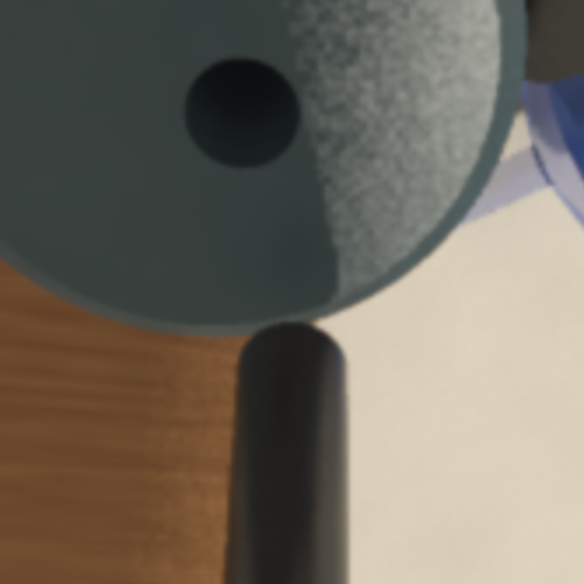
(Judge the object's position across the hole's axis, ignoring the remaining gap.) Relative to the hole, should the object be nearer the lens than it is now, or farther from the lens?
Nearer
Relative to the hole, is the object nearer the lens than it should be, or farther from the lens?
Farther
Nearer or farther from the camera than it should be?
farther
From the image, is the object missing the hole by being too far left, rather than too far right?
No
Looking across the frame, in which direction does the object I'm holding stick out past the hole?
To the right.
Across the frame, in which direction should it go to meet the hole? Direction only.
left
